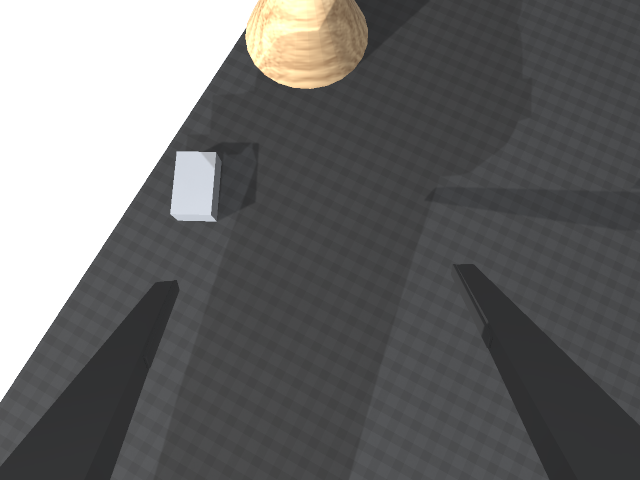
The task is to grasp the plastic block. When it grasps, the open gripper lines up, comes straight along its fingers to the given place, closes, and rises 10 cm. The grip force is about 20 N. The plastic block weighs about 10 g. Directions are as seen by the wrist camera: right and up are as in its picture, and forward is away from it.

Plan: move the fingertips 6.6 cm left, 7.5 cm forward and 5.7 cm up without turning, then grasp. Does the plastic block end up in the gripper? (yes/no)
yes

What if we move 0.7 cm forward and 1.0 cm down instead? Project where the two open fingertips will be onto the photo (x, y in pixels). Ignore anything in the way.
[184, 307] and [446, 292]

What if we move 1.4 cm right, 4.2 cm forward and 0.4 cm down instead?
[234, 285] and [453, 272]

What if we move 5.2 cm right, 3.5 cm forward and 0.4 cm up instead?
[312, 268] and [537, 255]

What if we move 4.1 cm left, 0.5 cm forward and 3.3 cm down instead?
[80, 364] and [345, 348]

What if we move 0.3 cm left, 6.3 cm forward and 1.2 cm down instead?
[210, 295] and [409, 284]

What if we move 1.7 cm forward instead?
[191, 280] and [439, 266]

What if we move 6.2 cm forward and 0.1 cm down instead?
[216, 275] and [416, 263]
